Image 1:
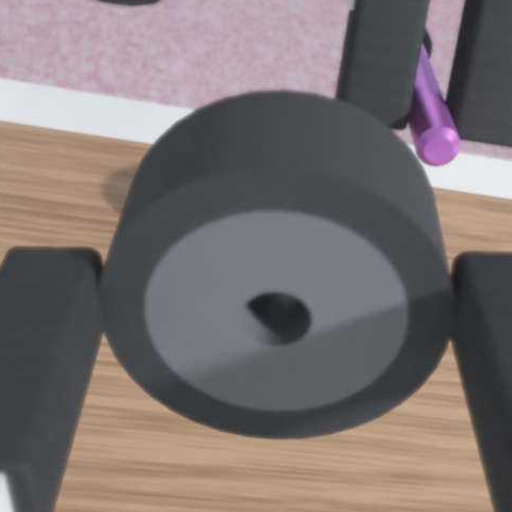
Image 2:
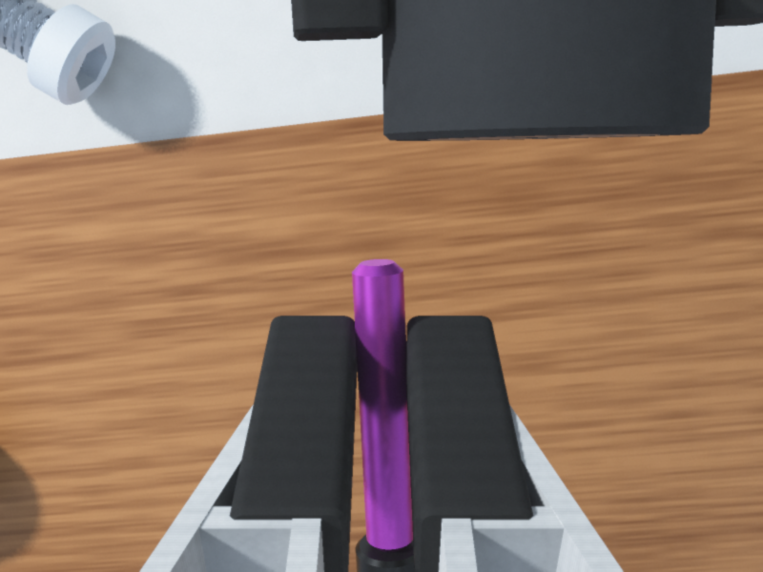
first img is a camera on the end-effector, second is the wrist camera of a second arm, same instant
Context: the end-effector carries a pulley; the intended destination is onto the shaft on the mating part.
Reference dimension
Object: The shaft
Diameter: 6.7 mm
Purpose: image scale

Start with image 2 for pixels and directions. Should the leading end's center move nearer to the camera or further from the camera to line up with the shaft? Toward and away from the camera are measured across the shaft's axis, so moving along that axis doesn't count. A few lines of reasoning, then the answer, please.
Image 2: leading end at (539, 137), shaft at (377, 262)
Image 1: leading end at (281, 226), shaft at (439, 150)
Let g be the gap along the axis, d the offset away from image 2's camera, and s the offset to the right in image 2
s ≈ 21.6 mm
In image 2 it looks 15.7 mm out along the axis: 0.98 g + 0.19 d - 0.02 s = 15.7
In image 1 it looks 3.1 mm out along the axis: 0.49 g + 0.71 d - 0.5 s = 3.1
Solving: g = 14.6 mm, d = 9.5 mm
So: nearer

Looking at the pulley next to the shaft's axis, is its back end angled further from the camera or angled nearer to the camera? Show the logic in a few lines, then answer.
If it were straight, the pulley would be seen about 88° from end-on
It's seen about 91° from end-on
Its back end leans 91 - 88 = 3° further from the camera, so its leading end points nearer to the camera
So: further

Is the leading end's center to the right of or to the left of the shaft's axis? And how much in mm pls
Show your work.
Leading end at (539, 137), shaft at (377, 262)
Gap along the axis ≈ 14.6 mm
Pushed straight on, it lands at (539, 245)
Its miss has a component of 162.4 px to the right
Scale that way ≈ 7.52 px/mm
Offset = 162.4 / 7.52 = 21.6 mm
So: right, 21.6 mm

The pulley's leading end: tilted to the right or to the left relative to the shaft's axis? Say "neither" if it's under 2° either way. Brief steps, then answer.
Leading end at (539, 137)
10 mm back along its center line: (540, 60)
If it were straight, that would be at (539, 60)
The difference has a component of 1.7 px to the right
At about 7.74 px/mm, that's 1.7 / 7.74 = 0.2 mm
Its back end leans asin(0.2 / 10) = 1° that way, so its leading end points to the left
So: neither
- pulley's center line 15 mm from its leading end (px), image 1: (277, 297)
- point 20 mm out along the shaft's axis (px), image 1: (462, 222)
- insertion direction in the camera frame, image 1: [0.00, -0.54, 0.84]
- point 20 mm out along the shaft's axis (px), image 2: (369, 103)
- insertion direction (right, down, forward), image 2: [0.05, 0.97, 0.22]
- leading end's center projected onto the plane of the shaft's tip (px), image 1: (282, 174)

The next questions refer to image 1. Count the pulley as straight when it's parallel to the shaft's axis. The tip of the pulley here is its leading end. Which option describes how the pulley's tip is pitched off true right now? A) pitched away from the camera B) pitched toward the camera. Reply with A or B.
B

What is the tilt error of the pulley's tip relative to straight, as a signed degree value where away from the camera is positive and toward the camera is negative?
-2°

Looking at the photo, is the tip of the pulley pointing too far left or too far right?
It's pointing too far right.

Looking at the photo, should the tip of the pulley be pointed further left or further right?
It should be pointed further left.
